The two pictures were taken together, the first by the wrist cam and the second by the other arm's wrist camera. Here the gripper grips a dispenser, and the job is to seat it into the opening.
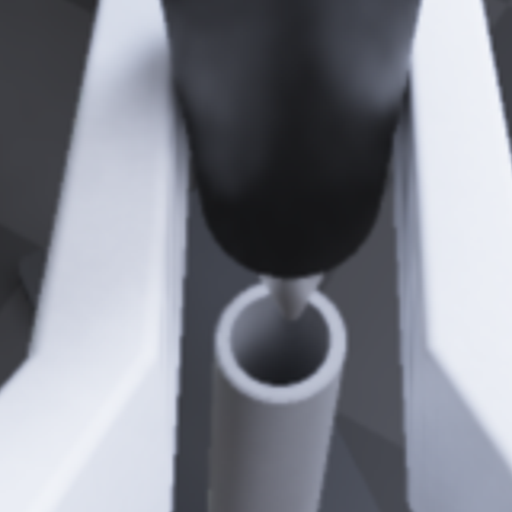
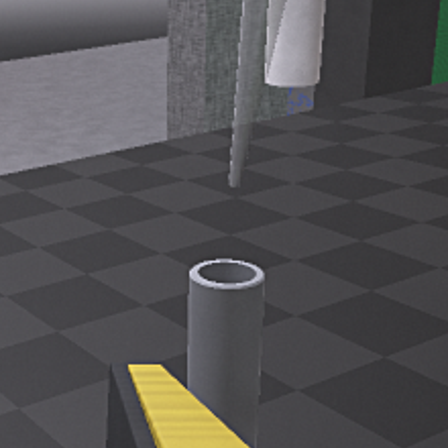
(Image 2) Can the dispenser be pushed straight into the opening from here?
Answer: Not yet. Tilt the dispenser's top 7° left and 14° towards the camera, pivoting on its bottom. Shift the dispenser 1 mm left and 4 mm towards the camera. Then push it straight in.
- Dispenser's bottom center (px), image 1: (291, 309)
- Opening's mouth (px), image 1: (280, 339)
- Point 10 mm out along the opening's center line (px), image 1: (284, 300)
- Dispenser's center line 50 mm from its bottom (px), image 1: (291, 202)
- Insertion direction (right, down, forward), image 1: [-0.14, 0.57, 0.81]
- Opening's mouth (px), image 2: (226, 272)
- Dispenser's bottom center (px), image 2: (234, 186)
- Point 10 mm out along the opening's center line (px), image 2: (228, 224)
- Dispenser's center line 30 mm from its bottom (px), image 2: (259, 29)
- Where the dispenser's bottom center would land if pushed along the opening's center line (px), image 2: (231, 265)
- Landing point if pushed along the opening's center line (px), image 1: (283, 374)
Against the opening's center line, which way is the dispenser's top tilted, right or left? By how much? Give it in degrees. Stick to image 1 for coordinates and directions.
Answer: Left, 1°
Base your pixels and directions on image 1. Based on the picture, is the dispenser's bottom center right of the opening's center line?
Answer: Yes
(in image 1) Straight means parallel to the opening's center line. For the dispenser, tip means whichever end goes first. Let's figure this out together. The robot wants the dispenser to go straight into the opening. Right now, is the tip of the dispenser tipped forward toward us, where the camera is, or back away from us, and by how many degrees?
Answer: Back away from us, 16 degrees.
